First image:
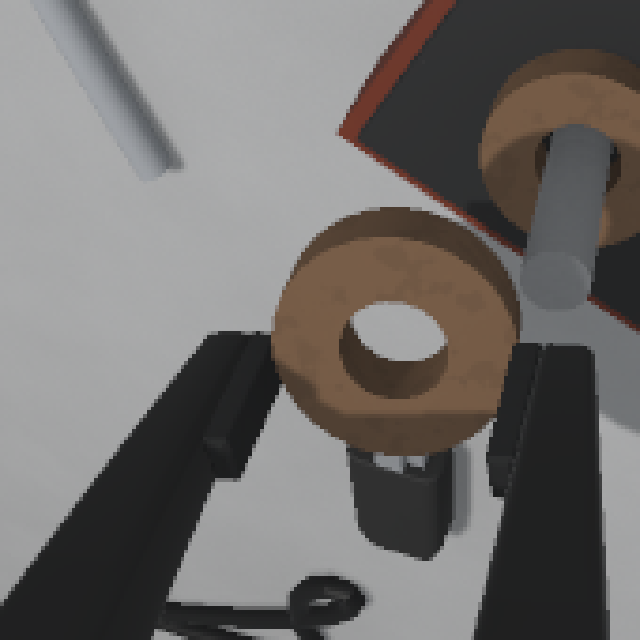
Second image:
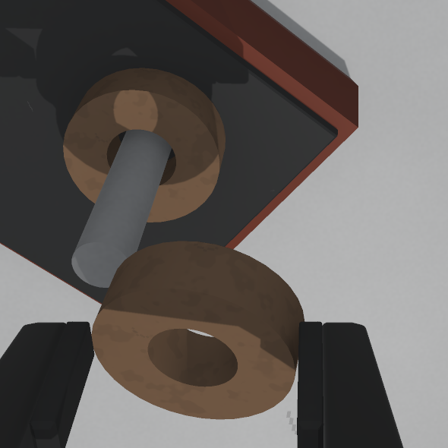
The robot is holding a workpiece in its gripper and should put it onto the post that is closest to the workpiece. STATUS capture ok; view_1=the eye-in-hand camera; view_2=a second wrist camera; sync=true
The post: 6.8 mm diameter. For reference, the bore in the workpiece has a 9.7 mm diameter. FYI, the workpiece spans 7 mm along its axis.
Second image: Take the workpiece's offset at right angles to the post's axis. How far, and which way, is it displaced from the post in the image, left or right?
13.0 mm right
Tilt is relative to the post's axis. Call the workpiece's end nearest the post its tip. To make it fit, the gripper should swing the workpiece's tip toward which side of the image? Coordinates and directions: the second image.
Left
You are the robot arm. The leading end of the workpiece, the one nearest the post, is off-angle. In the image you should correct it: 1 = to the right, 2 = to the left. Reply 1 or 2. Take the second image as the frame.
2
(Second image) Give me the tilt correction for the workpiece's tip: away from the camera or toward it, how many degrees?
Away from the camera, 9°
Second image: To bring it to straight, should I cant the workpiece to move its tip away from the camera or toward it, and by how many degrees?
Tip away from the camera, 9°
